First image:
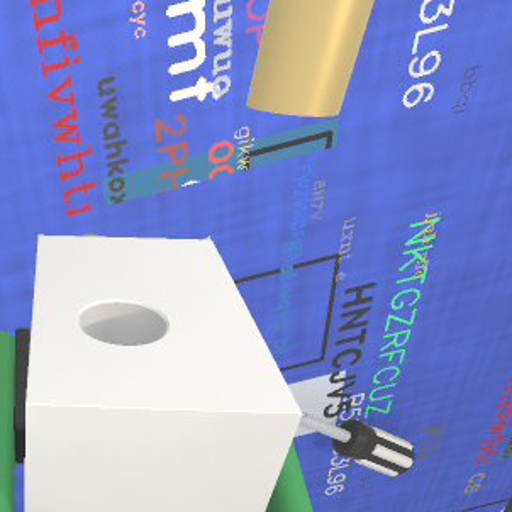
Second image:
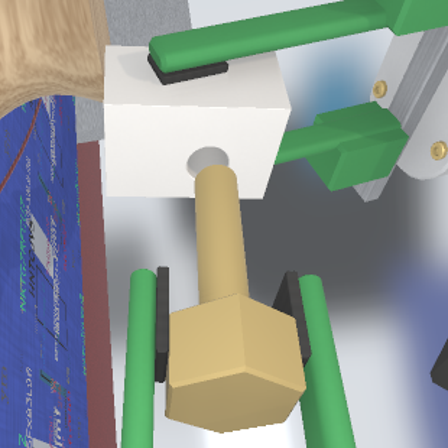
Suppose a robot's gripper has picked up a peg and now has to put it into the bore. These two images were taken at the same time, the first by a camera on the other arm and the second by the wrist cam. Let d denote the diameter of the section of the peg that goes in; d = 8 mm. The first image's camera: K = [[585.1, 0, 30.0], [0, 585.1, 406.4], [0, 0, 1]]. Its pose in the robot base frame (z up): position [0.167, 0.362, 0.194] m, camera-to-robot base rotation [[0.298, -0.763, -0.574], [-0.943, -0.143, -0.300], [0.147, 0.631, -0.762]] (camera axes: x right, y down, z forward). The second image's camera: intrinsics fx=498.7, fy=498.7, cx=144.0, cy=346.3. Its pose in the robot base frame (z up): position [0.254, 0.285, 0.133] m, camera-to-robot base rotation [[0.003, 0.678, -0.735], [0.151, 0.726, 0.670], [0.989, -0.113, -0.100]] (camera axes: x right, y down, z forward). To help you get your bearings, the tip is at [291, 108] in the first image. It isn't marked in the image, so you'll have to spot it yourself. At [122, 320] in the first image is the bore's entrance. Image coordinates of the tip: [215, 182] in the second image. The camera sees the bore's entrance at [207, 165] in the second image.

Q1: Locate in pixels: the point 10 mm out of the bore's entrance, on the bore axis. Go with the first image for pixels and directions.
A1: [133, 232]
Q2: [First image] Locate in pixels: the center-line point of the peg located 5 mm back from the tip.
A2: [309, 43]
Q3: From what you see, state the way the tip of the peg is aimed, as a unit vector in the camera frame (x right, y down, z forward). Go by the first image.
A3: [-0.04, 0.82, 0.58]
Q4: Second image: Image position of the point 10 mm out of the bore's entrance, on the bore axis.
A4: [211, 195]
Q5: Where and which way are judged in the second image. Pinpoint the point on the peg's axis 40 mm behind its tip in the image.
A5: [228, 365]
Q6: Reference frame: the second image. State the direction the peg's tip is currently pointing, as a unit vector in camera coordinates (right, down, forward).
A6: [0.03, -0.84, 0.53]
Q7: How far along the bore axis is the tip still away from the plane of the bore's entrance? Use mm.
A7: 21 mm
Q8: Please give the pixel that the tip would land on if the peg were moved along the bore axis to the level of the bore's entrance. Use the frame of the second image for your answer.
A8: [205, 113]
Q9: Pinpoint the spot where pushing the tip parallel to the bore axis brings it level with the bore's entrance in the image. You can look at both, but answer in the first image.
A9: [237, 314]
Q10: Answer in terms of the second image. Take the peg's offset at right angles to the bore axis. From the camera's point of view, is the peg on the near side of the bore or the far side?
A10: The near side.
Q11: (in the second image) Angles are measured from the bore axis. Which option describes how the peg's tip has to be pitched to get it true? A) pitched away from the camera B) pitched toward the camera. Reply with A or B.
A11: B
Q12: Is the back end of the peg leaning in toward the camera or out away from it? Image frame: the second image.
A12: toward
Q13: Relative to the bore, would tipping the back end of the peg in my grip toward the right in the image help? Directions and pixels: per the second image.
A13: Yes
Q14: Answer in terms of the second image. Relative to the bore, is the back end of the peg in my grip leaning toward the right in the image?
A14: No
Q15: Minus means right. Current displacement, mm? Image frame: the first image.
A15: -12 mm
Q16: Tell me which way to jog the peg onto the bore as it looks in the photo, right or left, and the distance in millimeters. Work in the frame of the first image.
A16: Left, 12 millimeters
